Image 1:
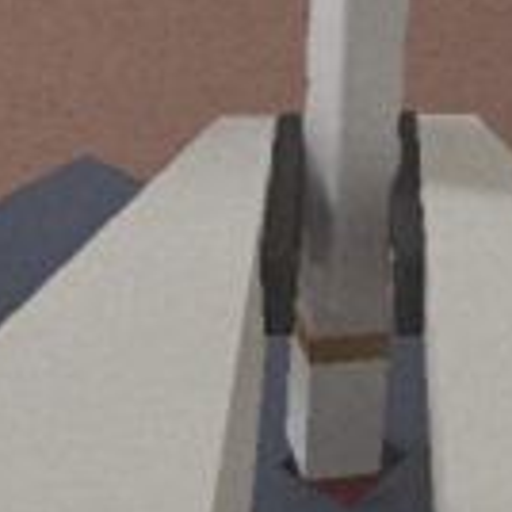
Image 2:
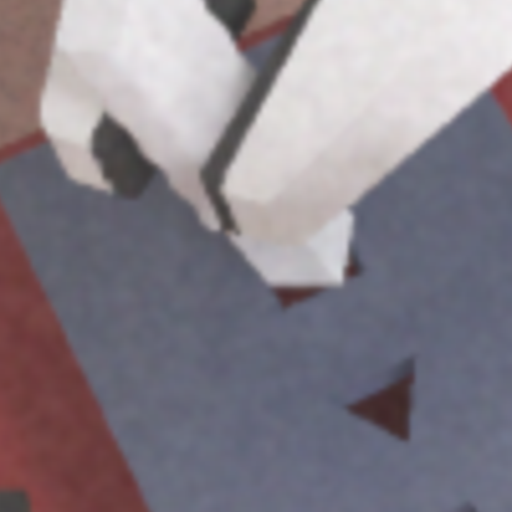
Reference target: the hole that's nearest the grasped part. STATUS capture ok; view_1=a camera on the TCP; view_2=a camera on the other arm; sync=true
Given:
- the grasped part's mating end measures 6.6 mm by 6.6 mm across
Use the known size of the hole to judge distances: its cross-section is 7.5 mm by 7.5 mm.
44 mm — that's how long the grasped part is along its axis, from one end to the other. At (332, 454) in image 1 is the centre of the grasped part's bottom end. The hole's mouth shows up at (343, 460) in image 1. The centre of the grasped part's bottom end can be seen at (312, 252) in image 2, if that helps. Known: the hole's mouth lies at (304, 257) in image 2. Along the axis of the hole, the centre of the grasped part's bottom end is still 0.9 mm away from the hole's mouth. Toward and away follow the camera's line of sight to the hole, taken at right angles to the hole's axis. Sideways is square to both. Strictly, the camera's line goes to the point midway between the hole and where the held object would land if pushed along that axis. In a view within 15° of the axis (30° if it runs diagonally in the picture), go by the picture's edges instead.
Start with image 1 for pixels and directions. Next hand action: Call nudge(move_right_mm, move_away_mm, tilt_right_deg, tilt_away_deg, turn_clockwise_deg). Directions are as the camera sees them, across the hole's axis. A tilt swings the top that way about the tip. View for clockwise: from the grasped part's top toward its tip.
nudge(0.9, 0.3, -5, -9, -36)
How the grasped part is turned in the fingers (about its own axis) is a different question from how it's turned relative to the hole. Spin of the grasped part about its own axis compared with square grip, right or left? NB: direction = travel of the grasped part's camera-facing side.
Right
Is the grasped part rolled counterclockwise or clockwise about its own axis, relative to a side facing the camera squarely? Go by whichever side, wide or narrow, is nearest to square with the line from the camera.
Counterclockwise
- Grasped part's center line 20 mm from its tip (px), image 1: (344, 241)
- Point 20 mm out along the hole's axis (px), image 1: (336, 266)
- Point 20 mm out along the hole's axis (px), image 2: (252, 125)
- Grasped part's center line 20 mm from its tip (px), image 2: (228, 145)
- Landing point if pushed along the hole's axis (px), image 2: (315, 257)
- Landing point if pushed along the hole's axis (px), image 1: (332, 462)
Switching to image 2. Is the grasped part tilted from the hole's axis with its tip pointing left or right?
Right
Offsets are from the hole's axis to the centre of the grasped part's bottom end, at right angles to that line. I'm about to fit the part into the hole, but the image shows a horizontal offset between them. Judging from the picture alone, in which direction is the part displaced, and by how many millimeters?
Right, 0.9 mm.
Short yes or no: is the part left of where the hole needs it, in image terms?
No
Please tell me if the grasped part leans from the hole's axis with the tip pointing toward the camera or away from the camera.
Away
